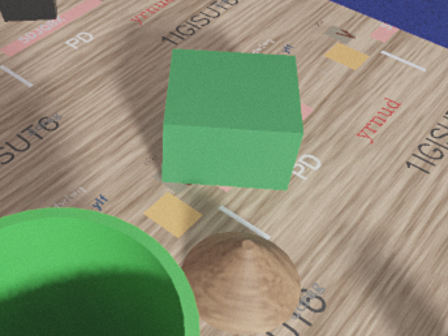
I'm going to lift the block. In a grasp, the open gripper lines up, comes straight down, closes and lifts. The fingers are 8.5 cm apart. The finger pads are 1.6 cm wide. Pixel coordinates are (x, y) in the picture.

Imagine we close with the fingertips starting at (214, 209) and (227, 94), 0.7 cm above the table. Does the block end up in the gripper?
Yes.
